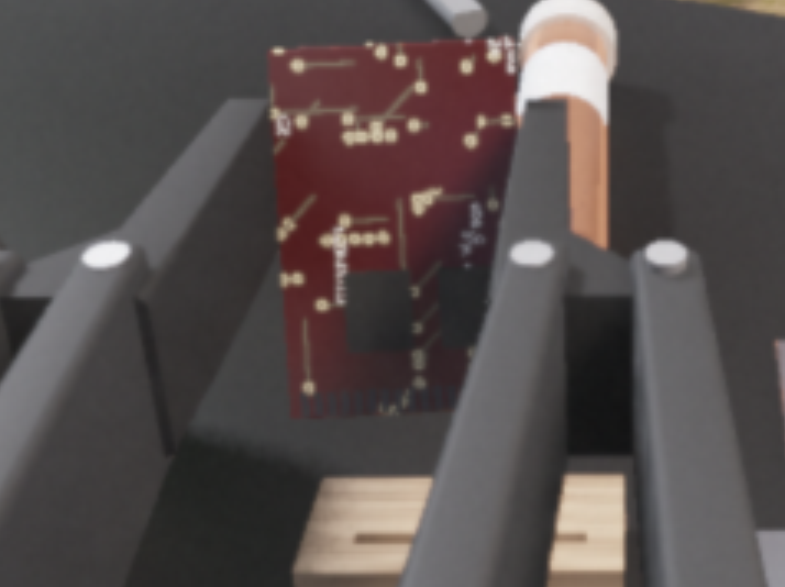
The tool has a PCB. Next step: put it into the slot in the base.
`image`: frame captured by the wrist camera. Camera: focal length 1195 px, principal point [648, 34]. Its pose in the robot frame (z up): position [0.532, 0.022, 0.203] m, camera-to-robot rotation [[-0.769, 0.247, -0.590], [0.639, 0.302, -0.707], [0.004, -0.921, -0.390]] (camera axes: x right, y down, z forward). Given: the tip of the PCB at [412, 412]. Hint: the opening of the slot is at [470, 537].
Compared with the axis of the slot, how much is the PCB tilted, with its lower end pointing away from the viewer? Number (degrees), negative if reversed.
-21

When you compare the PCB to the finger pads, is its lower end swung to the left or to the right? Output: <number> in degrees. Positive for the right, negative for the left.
+3

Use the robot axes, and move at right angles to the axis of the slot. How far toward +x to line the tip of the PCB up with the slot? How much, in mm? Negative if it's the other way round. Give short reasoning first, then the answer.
Move to the right ≈ 7.1 mm, along [-0.89, 0.46, 0.00]
Move away from the viewer ≈ -1.3 mm, along [-0.46, -0.89, 0.00]
x: 7.1 × -0.89 + -1.3 × -0.46 = -5.7 mm
Final answer: -5.7

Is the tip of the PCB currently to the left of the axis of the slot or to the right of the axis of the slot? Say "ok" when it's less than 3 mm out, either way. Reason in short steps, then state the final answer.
Lower end at [412, 412], slot at [470, 537]
Gap along the axis ≈ 25.2 mm
Pushed straight in, it lands at [424, 538]
Its miss has a component of 46.0 px to the left
Scale that way ≈ 6.44 px/mm
Offset = 46.0 / 6.44 = 7.1 mm
Final answer: left

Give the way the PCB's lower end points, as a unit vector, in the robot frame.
[0.18, 0.30, -0.94]

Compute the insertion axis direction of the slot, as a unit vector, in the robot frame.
[0.00, 0.00, -1.00]

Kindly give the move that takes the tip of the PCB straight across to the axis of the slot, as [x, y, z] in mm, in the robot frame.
[-5.7, 4.5, 0.0]

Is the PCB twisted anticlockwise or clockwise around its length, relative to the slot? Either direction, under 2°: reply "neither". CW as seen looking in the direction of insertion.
neither

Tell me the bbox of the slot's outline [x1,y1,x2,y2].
[352, 531, 586, 544]

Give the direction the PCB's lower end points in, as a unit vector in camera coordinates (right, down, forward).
[0.05, 1.00, 0.04]

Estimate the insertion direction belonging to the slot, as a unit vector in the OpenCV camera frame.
[0.00, 0.92, 0.39]

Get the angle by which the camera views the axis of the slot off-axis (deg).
45°
